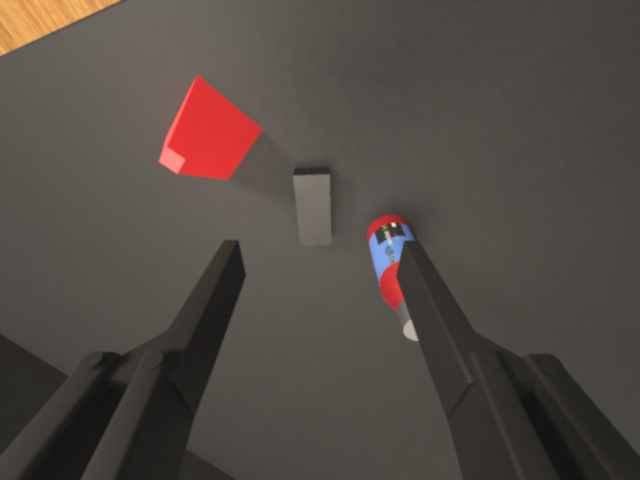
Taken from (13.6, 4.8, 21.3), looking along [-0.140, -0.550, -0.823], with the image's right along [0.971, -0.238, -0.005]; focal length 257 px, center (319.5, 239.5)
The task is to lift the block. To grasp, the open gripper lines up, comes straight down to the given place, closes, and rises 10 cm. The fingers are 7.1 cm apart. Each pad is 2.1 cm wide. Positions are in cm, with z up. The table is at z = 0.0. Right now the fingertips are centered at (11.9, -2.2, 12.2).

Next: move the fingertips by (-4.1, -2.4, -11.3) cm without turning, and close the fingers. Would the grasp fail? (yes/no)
yes

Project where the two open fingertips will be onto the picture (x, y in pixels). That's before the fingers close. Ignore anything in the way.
(242, 207) and (322, 208)

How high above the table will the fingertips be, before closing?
0.9 cm
